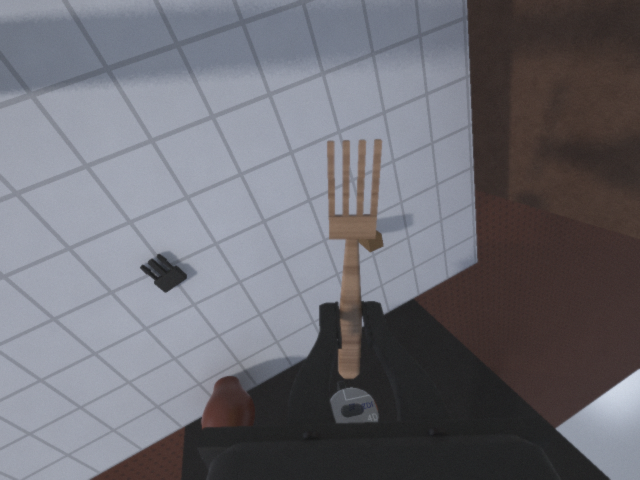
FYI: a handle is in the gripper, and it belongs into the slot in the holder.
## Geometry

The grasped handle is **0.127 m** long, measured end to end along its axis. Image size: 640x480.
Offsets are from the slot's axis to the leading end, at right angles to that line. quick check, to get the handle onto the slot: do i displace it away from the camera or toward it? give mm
toward the camera, 6 mm
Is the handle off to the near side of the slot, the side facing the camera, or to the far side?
far
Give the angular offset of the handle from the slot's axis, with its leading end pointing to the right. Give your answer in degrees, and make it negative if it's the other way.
-2.6
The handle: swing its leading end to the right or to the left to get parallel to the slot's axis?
Right
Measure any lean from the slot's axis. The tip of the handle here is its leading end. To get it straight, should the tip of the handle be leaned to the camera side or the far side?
Lean it 3.2° to the camera side.
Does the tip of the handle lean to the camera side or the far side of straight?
It leans to the far side, by 3.2°.
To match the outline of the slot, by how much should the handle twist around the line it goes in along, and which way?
Anticlockwise, 12.5°.
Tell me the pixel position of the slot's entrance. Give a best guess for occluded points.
(352,409)
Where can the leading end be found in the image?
(348,376)
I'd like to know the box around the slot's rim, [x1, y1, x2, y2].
[340, 402, 364, 417]
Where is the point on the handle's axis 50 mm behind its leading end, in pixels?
(350,310)
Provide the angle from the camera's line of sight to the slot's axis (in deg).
32.2°
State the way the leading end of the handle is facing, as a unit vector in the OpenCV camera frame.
[0.04, 0.87, 0.50]
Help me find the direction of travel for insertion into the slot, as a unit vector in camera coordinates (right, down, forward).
[0.08, 0.89, 0.44]
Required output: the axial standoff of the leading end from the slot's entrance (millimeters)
21 mm
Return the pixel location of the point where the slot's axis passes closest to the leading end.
(351,385)
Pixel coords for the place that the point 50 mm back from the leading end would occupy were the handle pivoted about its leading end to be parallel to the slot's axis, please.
(345,306)
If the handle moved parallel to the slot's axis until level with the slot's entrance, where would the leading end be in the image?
(350,400)
